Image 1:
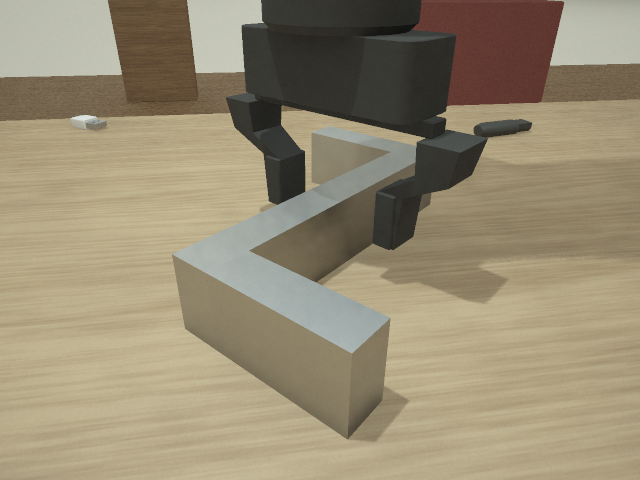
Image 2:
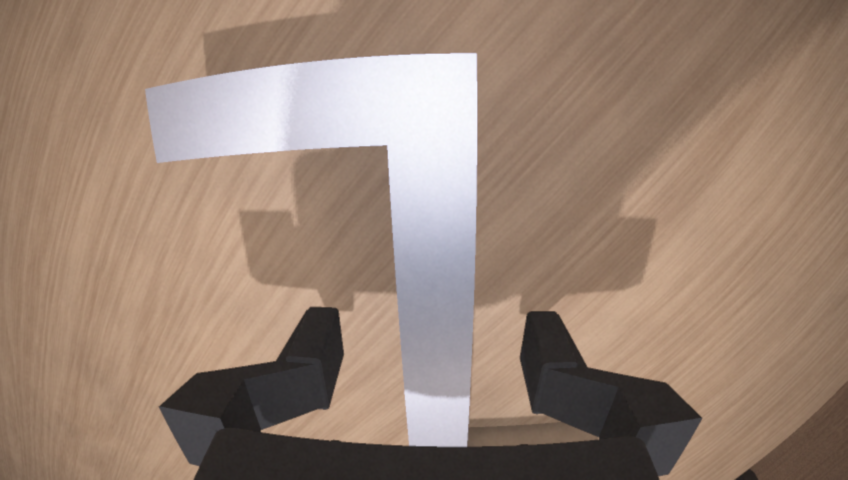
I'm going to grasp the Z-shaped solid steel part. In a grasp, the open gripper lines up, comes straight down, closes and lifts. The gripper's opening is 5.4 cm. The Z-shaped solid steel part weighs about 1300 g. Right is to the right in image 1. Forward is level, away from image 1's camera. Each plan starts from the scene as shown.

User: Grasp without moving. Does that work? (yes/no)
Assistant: yes

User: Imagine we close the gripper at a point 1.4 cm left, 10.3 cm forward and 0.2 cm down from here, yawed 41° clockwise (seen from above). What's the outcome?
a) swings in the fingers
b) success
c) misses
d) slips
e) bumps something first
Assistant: d

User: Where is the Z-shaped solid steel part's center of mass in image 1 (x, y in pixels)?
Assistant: (335, 222)

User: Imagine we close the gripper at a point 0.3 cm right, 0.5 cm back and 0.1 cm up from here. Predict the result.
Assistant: It's held firmly, and lifts cleanly.

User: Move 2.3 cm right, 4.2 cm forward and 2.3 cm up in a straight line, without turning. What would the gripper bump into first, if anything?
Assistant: Nothing

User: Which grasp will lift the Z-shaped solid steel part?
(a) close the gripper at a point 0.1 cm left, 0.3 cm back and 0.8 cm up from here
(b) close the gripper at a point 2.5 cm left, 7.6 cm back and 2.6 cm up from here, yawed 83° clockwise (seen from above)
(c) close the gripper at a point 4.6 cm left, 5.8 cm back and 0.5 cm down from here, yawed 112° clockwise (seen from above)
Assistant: (a)

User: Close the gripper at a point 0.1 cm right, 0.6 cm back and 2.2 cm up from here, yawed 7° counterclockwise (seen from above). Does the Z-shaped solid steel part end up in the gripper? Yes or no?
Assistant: No

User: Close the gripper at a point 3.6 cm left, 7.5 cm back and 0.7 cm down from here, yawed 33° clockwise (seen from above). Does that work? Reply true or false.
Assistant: false

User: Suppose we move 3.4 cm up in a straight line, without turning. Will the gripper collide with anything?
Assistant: No.

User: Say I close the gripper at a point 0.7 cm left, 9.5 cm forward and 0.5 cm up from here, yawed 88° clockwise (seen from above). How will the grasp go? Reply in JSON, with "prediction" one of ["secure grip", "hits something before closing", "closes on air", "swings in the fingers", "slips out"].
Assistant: {"prediction": "swings in the fingers"}
